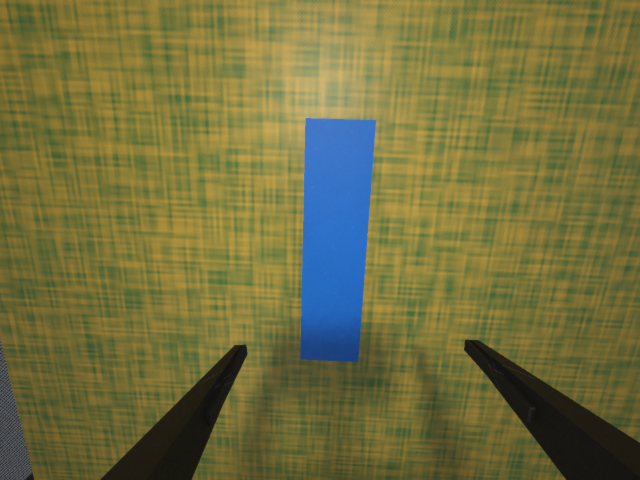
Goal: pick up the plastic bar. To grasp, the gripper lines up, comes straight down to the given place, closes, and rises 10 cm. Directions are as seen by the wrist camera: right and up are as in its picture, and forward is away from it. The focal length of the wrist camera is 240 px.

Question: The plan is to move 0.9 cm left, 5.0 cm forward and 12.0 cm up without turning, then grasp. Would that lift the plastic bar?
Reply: Yes.
